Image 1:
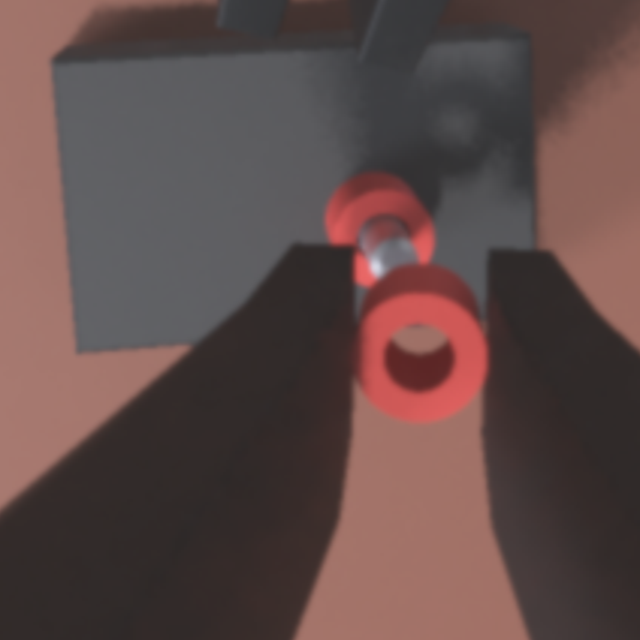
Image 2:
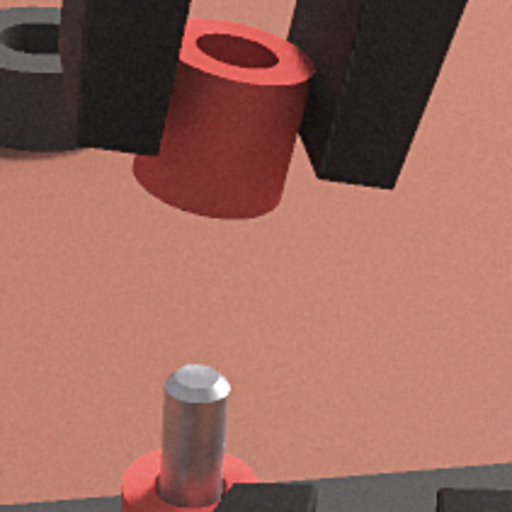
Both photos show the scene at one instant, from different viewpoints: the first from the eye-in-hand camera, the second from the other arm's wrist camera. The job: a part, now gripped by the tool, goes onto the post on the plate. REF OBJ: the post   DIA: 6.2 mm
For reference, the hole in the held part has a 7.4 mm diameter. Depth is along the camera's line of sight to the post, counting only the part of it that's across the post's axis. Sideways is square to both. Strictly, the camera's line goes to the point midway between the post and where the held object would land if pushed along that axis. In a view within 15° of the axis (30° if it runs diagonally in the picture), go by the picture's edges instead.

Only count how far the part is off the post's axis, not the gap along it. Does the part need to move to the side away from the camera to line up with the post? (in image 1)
No
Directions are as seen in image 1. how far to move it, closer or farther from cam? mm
closer, 1.1 mm
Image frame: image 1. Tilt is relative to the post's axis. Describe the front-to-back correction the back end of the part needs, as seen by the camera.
Leaning away from the camera
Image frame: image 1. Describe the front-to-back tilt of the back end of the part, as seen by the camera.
Leaning toward the camera
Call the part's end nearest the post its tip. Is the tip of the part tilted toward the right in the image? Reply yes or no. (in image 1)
yes
